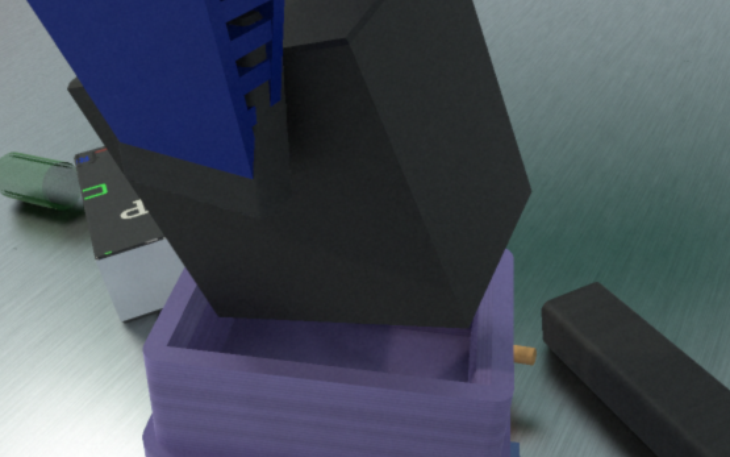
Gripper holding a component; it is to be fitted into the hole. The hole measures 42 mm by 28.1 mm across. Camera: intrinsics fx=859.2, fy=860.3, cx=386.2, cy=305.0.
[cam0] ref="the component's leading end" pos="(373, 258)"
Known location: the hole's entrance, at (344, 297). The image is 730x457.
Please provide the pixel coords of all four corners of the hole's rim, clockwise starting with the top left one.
(234, 233), (482, 261), (476, 374), (184, 338)
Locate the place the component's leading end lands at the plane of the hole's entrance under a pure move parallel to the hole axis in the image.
(369, 313)
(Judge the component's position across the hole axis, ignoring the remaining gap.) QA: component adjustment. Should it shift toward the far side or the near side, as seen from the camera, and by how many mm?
Far side, 3.7 mm
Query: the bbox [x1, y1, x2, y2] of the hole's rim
[184, 233, 482, 374]
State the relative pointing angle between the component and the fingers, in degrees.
21.1
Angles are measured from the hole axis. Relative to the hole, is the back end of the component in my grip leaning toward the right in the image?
No
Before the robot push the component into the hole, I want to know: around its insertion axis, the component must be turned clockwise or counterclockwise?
Counterclockwise
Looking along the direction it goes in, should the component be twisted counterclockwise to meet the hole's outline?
Yes.
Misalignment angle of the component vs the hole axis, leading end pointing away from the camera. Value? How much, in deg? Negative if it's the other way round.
2.9
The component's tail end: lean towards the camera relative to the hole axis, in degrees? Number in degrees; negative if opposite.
2.9
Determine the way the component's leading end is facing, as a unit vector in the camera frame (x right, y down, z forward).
[0.35, 0.71, 0.61]
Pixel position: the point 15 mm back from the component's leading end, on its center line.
(332, 174)
